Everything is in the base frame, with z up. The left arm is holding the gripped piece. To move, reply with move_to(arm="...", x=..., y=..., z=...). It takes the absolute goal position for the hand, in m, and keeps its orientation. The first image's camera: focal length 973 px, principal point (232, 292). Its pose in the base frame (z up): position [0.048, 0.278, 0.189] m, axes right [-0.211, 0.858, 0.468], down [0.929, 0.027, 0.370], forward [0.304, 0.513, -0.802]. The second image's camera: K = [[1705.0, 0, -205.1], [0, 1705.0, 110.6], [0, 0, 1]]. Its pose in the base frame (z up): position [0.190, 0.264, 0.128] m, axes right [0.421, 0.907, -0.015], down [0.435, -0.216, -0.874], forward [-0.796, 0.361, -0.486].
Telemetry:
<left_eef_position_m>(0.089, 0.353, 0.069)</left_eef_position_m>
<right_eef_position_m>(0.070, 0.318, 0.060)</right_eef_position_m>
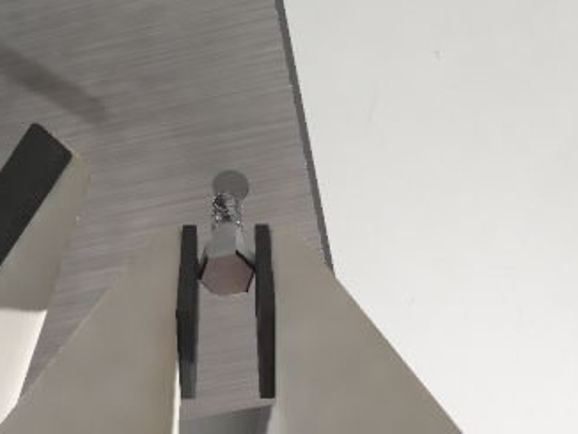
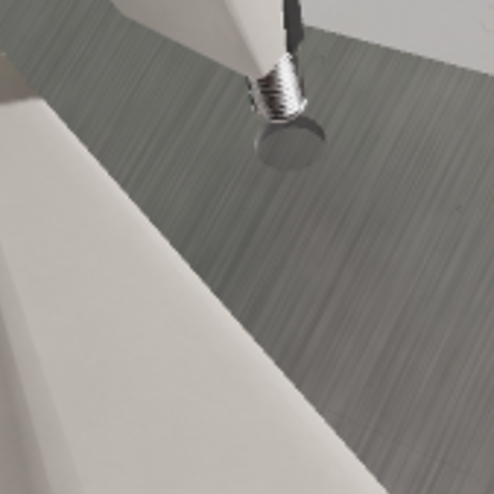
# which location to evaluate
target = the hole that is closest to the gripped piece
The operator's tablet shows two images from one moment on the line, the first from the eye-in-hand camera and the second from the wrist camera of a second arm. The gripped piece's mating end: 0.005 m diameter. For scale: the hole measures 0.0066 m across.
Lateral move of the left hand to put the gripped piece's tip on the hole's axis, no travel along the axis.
move_to(arm="left", x=0.089, y=0.354, z=0.069)
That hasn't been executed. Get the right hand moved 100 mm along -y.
move_to(arm="right", x=0.070, y=0.218, z=0.060)
